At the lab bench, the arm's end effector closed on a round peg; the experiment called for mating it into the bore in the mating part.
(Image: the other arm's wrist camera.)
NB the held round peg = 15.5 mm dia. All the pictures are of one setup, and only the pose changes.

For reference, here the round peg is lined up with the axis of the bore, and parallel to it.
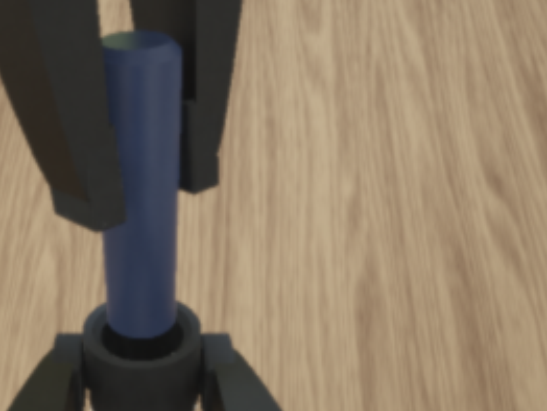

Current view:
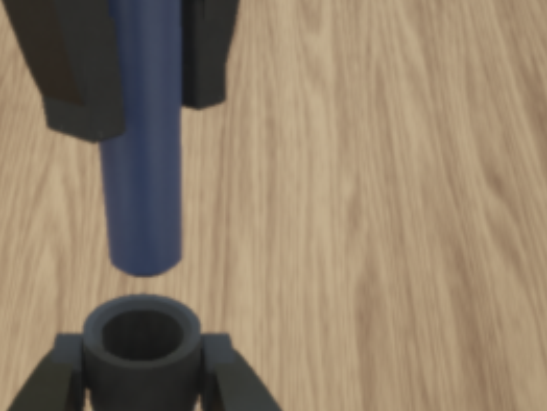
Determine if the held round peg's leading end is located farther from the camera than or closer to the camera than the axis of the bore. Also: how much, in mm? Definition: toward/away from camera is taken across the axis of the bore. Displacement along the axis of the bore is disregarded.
0.0 mm
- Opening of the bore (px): [141, 328]

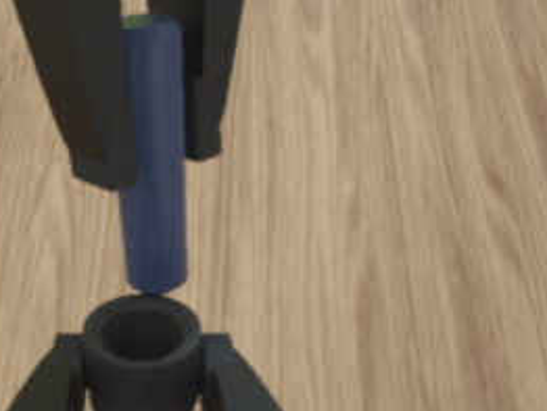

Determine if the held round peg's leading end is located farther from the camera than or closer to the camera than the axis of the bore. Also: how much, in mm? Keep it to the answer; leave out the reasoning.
Farther, 18.0 mm
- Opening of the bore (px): [141, 328]

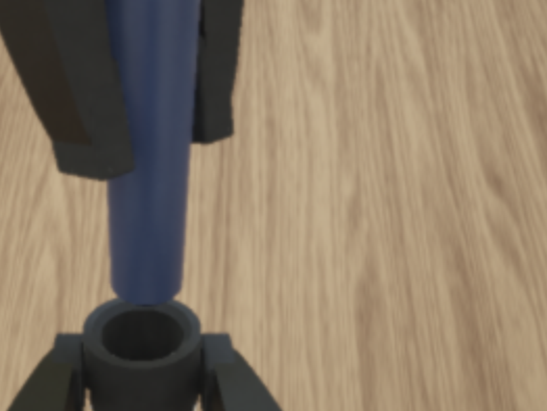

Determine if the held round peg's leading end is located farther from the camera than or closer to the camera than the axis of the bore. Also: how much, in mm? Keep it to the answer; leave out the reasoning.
Closer, 1.4 mm
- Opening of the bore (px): [141, 328]

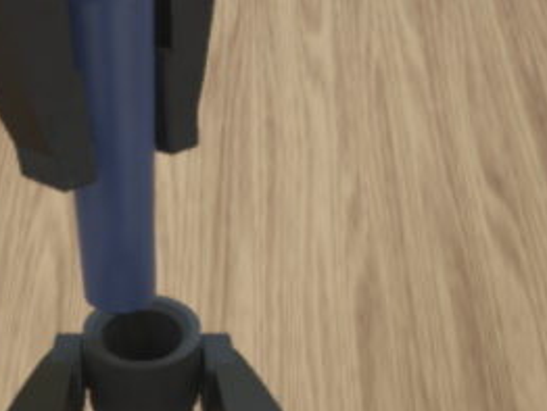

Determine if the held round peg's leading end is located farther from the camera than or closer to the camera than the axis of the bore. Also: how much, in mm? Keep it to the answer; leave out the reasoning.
Closer, 3.2 mm
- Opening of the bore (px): [141, 328]

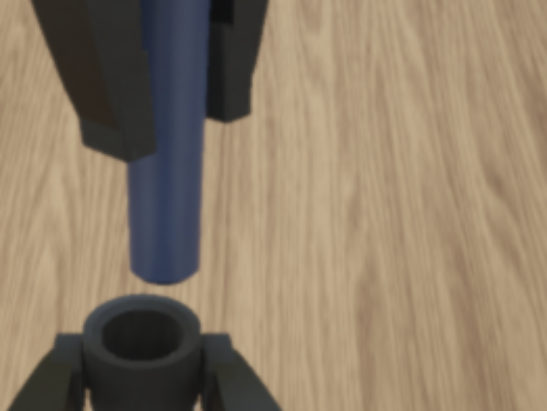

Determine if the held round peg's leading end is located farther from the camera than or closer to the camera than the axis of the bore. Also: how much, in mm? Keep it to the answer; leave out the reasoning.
Farther, 4.4 mm
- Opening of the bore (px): [141, 328]

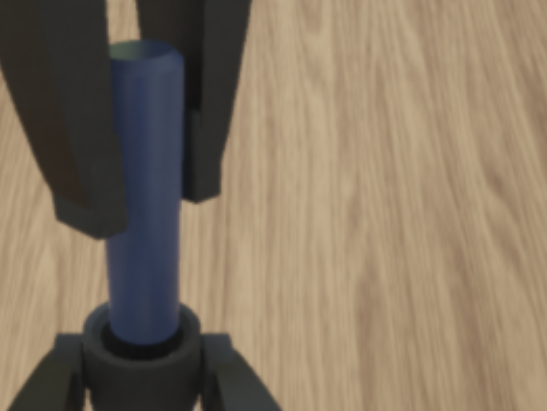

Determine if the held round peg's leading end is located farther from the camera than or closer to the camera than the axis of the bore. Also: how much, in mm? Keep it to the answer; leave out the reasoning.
Closer, 0.6 mm
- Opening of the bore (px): [141, 328]
